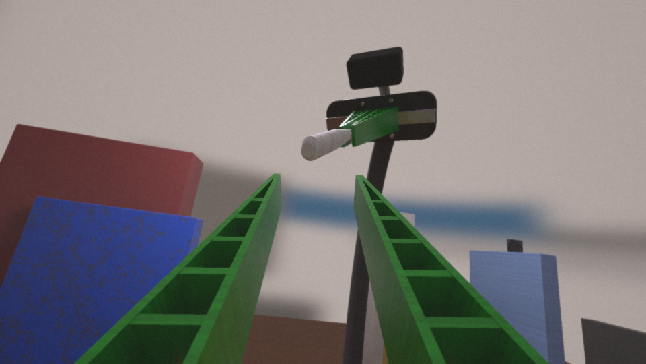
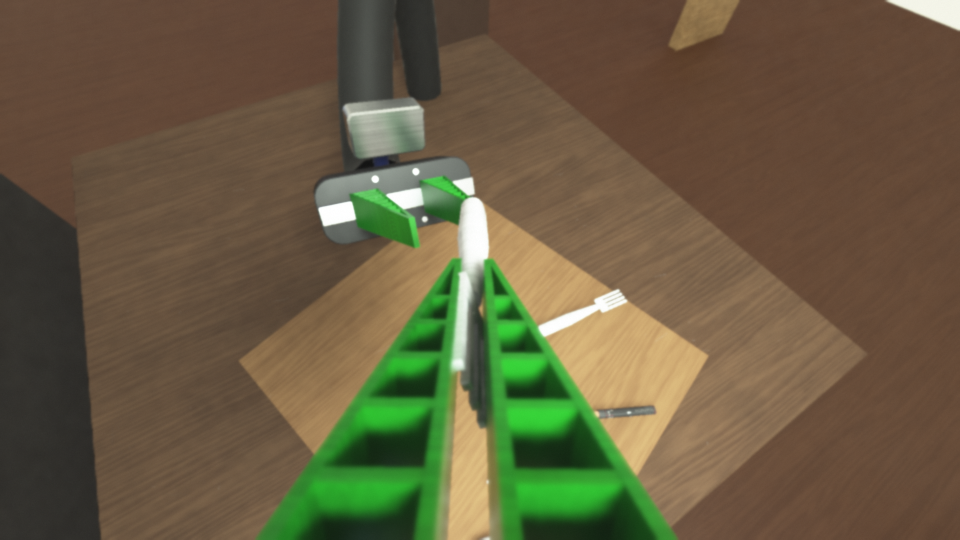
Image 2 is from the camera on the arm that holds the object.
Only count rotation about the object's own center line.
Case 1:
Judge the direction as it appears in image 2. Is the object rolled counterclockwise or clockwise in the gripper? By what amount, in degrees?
counterclockwise, 18°
